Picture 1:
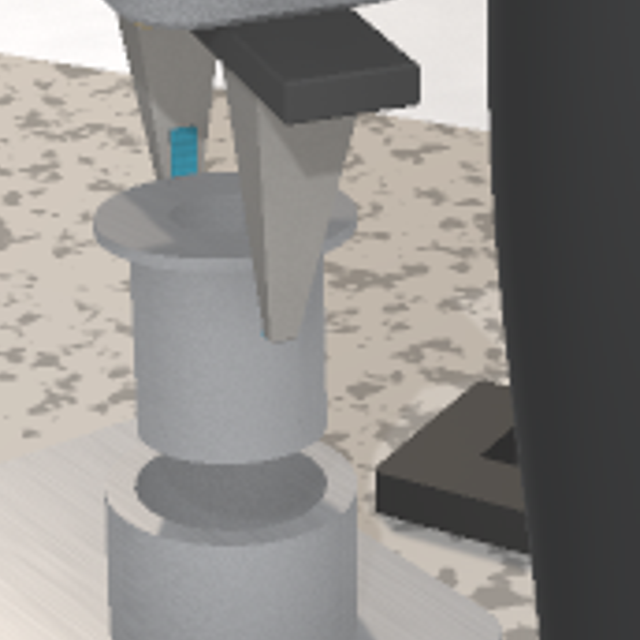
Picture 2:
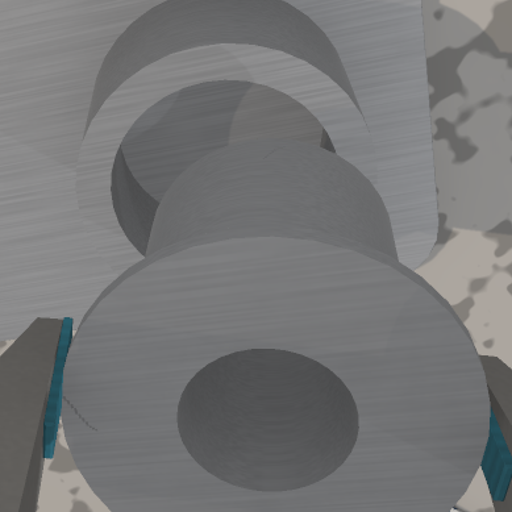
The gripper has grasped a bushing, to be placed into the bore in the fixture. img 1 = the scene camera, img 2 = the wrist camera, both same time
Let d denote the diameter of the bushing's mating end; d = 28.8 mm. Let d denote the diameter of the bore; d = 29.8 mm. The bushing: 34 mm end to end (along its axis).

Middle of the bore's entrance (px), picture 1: (230, 483)
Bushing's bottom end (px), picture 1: (232, 425)
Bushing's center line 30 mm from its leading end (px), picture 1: (225, 237)
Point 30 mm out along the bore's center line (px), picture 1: (227, 306)
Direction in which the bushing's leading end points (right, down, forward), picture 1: [0.04, 0.93, 0.37]
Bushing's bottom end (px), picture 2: (269, 249)
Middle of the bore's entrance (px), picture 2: (223, 188)
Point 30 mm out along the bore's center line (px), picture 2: (232, 312)
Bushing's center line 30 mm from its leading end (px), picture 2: (266, 398)
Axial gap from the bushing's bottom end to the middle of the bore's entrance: 12.8 mm
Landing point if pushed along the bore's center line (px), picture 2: (262, 201)
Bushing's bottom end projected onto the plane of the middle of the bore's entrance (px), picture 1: (233, 500)
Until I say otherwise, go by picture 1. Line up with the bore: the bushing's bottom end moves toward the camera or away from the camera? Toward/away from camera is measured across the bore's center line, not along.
Away
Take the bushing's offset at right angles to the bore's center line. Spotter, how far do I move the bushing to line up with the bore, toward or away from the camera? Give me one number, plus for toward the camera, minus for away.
-5.4 mm
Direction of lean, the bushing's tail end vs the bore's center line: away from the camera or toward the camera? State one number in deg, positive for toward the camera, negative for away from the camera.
-4.4
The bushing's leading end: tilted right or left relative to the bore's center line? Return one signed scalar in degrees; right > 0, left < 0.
1.0
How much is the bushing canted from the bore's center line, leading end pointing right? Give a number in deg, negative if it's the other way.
1.0
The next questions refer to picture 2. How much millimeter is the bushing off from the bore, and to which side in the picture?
4.8 mm to the right
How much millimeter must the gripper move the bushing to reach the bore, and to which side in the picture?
4.8 mm to the left
